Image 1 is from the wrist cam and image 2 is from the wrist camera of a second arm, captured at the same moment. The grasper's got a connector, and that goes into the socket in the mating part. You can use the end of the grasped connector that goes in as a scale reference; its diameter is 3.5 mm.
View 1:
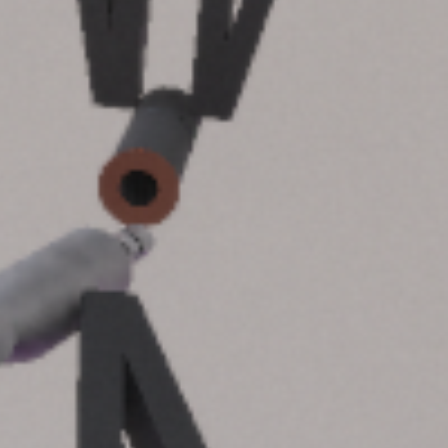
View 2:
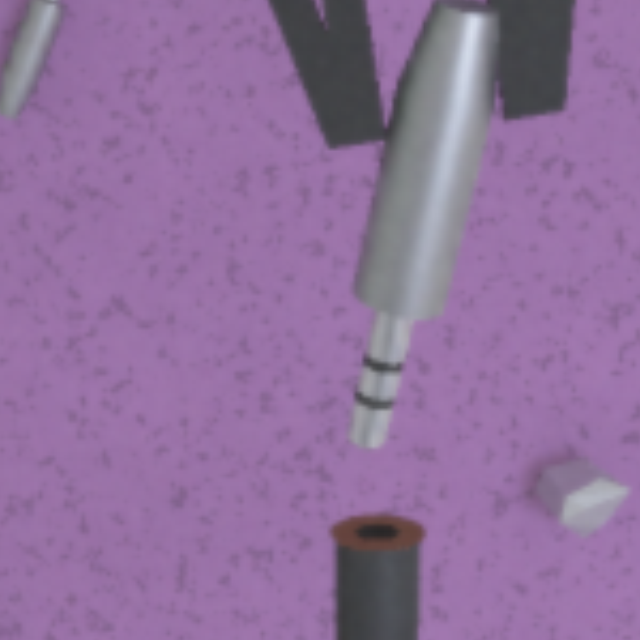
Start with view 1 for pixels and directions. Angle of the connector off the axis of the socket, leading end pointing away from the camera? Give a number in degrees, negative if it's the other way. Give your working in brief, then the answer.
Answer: Leading end at (138, 239)
30 mm back along its center line: (27, 309)
If it were straight, that would be at (92, 359)
The difference has a component of 18.0 px closer to the camera
At about 10.58 px/mm, that's 18.0 / 10.58 = 1.7 mm
Its back end leans asin(1.7 / 30) = 3° that way, so its leading end points farther from the camera
=> +3
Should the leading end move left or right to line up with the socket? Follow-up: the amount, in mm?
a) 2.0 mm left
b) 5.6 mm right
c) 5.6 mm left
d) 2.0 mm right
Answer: a
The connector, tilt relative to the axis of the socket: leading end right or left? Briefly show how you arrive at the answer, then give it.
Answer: Leading end at (138, 239)
30 mm back along its center line: (27, 309)
If it were straight, that would be at (92, 359)
The difference has a component of 78.7 px left
At about 11.63 px/mm, that's 78.7 / 11.63 = 6.8 mm
Its back end leans asin(6.8 / 30) = 13° that way, so its leading end points right
=> right
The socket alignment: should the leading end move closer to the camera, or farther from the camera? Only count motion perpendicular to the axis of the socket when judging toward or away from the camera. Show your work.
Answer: View 1: leading end at (138, 239), socket at (138, 188)
View 2: leading end at (364, 442), socket at (377, 532)
Let g be the gap along the axis, d the offset away from view 1's camera, and s the offset to the right in view 1
s ≈ 2.0 mm
In view 1 it looks 4.7 mm out along the axis: 0.35 g + 0.94 d - 0.01 s = 4.7
In view 2 it looks 7.9 mm out along the axis: 0.93 g + 0.36 d + 0.11 s = 7.9
Solving: g = 7.4 mm, d = 2.3 mm
=> closer
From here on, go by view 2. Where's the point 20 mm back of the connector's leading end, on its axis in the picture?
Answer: (413, 233)
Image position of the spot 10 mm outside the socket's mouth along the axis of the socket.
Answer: (378, 425)
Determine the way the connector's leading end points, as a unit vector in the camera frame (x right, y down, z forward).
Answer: [-0.20, 0.85, 0.48]
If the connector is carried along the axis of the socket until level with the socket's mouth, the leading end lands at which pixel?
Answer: (363, 520)
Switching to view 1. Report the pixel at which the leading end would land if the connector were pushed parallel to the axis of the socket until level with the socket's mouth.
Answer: (148, 214)
